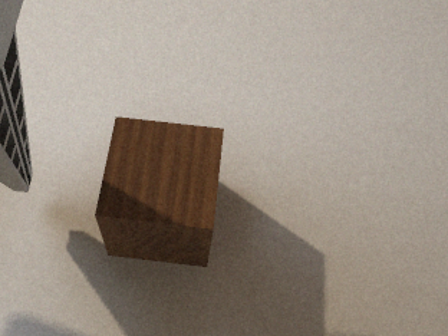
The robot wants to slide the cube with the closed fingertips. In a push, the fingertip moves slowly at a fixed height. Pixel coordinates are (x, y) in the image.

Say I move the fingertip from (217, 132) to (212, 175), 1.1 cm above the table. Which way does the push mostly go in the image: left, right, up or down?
down

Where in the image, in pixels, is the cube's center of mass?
(163, 195)

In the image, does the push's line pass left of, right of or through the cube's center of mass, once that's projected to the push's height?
Right of it

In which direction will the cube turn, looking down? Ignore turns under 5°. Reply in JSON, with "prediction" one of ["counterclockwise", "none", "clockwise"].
{"prediction": "clockwise"}
